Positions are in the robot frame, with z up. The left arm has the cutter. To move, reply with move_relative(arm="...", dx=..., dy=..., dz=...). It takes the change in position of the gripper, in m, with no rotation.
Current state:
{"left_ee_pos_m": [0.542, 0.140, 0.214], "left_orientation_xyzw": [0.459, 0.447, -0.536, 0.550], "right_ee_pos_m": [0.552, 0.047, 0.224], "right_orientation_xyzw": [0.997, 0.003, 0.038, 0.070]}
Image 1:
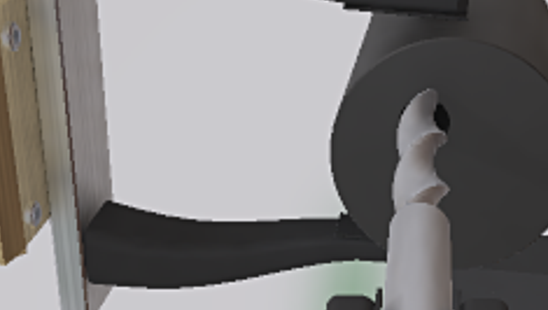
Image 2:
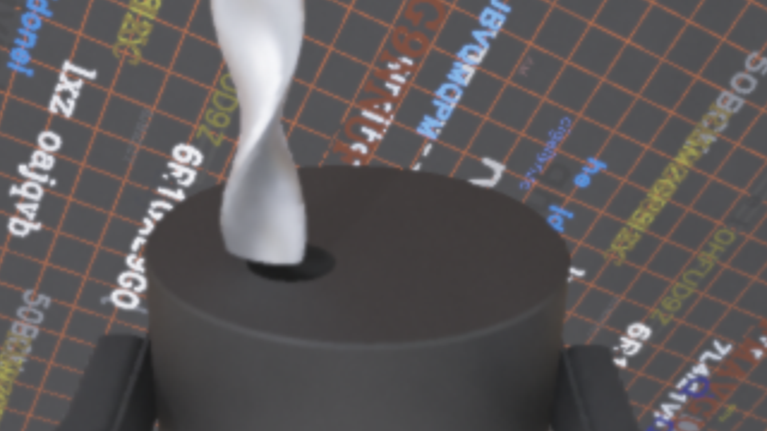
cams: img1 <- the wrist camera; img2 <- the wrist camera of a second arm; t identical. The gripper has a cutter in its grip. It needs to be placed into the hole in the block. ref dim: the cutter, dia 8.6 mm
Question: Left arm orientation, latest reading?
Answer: [0.459, 0.447, -0.536, 0.550]
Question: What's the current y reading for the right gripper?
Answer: 0.047
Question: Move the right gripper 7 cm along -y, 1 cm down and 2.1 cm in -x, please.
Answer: move_relative(arm="right", dx=-0.021, dy=-0.070, dz=-0.010)
